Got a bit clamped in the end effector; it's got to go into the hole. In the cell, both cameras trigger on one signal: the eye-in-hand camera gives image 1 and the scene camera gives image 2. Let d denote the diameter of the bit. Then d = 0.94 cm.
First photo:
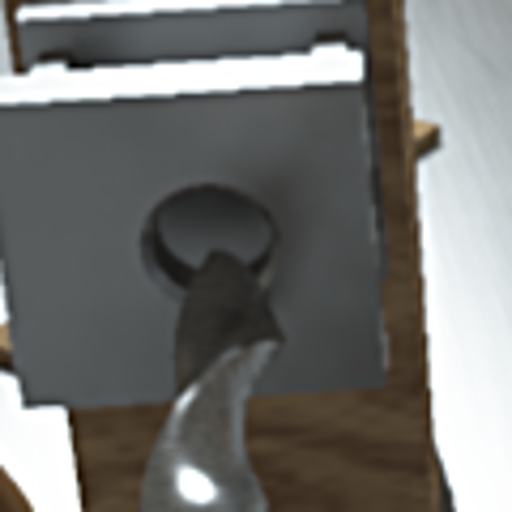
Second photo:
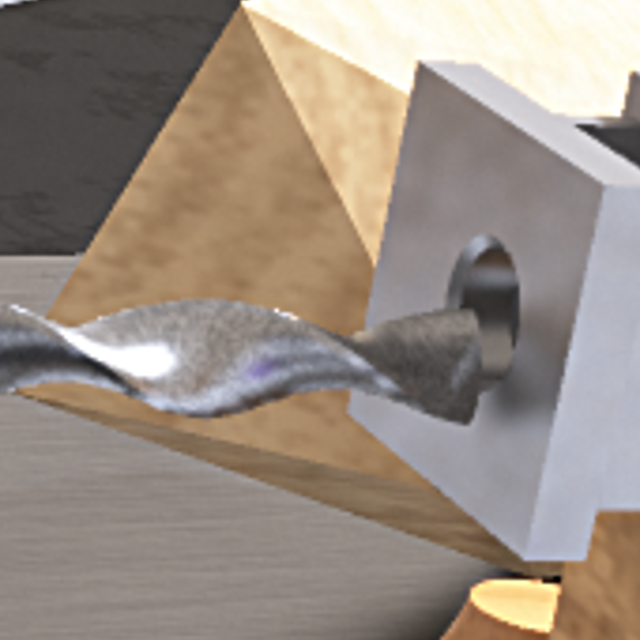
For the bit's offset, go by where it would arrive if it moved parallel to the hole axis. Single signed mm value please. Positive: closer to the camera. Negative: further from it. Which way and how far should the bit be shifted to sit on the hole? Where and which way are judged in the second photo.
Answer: -0.9

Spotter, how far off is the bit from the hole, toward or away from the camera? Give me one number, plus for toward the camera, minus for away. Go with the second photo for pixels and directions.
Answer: +0.9 mm

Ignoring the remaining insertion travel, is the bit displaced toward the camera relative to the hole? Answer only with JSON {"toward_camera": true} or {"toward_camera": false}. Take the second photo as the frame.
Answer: {"toward_camera": true}

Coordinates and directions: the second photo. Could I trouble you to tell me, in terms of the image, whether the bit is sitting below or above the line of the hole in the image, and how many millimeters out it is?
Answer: Below, 4.2 mm

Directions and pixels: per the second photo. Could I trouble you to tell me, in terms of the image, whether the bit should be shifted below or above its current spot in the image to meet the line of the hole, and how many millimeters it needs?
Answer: Above, 4.2 mm
